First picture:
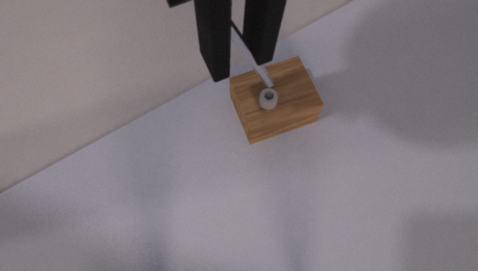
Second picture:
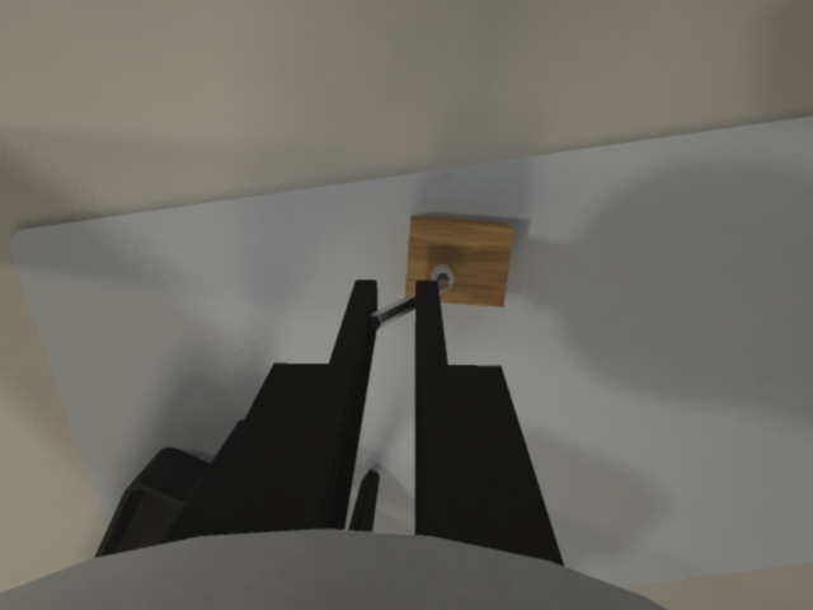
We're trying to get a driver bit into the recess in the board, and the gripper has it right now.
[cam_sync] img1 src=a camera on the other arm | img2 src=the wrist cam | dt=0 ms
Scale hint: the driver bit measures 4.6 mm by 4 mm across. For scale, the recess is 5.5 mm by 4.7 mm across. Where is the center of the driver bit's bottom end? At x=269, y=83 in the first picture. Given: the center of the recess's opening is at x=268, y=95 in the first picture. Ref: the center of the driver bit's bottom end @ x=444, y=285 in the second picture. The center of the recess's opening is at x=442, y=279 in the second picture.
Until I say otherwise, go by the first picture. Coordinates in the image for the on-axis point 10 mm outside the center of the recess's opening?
x=270, y=85

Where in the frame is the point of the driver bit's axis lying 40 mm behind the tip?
x=241, y=43

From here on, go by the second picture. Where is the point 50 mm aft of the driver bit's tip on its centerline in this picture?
x=391, y=313

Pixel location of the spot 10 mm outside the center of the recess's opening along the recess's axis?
x=444, y=284

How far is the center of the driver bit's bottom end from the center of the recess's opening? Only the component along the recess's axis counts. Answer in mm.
11.9 mm

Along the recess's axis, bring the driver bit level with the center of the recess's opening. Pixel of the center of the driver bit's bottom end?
x=442, y=278

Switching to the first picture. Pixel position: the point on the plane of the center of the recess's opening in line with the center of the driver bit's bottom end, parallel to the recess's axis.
x=268, y=95

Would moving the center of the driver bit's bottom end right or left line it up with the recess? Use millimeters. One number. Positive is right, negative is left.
+0.3

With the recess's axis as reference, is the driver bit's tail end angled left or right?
Left

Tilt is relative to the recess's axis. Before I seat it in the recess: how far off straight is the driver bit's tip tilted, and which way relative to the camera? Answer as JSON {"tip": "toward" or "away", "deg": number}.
{"tip": "away", "deg": 9}

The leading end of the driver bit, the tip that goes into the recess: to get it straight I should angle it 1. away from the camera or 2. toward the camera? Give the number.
2

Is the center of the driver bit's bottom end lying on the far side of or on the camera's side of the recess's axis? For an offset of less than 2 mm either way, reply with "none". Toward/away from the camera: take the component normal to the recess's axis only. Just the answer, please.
none

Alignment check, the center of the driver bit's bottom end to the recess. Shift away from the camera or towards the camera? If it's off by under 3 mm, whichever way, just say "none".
none

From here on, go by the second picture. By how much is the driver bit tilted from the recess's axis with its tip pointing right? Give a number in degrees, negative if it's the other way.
+21

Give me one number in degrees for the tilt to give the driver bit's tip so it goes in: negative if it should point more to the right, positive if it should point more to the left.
+21°
